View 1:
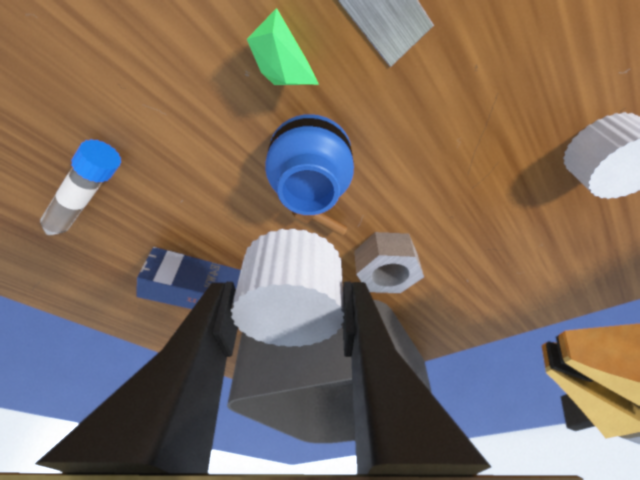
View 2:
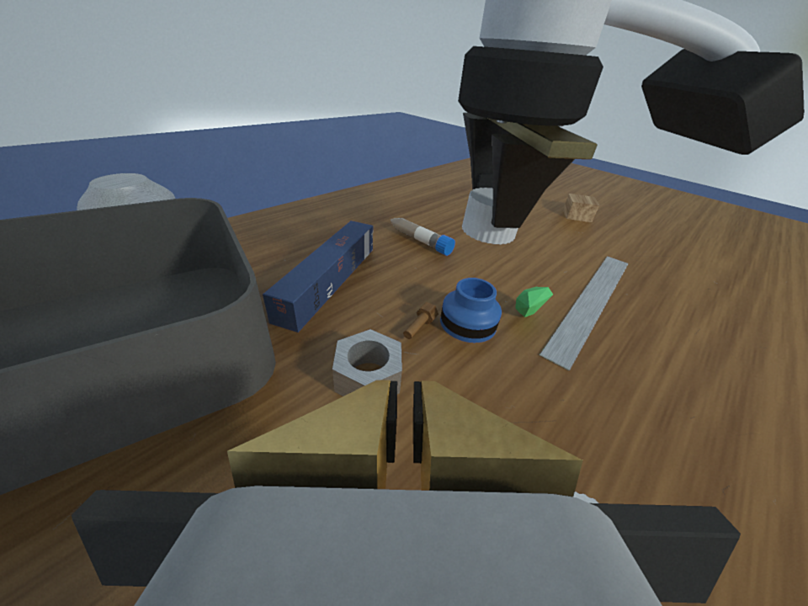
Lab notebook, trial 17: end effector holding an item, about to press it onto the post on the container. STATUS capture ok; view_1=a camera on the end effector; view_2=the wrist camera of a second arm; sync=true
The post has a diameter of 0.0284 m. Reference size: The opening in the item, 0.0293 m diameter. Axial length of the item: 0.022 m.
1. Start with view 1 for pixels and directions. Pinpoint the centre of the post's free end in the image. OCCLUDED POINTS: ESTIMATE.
[308, 192]
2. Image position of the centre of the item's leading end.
[293, 264]
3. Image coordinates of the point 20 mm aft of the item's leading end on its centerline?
[288, 313]
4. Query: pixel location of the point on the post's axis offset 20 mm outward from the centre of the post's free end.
[306, 222]
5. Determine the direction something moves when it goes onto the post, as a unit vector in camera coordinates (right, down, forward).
[0.01, -0.71, 0.71]
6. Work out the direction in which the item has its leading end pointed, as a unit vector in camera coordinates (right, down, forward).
[0.00, -0.68, 0.74]
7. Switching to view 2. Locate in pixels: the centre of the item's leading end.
[488, 231]
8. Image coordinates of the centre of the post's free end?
[476, 288]
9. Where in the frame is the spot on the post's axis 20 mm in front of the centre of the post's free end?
[482, 264]
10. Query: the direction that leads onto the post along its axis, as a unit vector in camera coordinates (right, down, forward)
[-0.07, 0.79, 0.61]
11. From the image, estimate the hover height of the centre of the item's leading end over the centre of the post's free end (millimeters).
41.8 mm
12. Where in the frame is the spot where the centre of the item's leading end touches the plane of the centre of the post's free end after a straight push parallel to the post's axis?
[475, 285]
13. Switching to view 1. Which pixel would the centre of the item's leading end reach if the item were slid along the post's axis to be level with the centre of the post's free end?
[299, 192]
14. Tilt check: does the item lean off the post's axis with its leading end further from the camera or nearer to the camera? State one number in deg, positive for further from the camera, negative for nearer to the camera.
2
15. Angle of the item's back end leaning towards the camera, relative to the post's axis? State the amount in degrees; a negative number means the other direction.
2
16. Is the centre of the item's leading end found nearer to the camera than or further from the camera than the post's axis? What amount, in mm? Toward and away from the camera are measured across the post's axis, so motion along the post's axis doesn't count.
Further, 0.5 mm
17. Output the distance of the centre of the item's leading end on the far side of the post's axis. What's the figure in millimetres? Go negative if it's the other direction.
0.5
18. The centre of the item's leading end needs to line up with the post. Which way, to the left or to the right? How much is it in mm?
Right, 3.9 mm
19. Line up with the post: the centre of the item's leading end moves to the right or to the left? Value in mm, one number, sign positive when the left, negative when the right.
-3.9
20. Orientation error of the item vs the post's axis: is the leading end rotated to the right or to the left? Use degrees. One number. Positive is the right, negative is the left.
0
